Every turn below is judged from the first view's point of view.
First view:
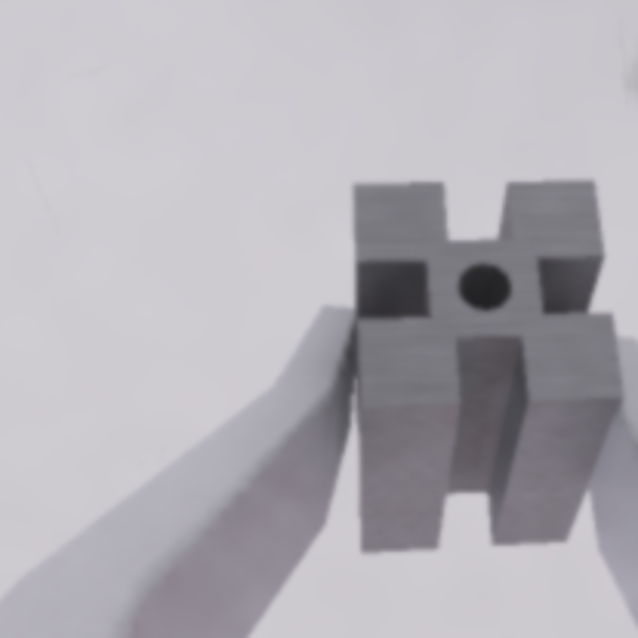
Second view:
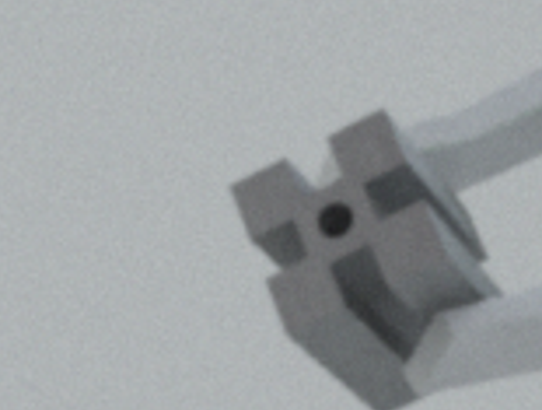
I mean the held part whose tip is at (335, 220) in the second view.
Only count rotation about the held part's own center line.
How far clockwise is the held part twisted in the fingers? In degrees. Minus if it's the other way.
-9

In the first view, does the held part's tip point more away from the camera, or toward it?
Away
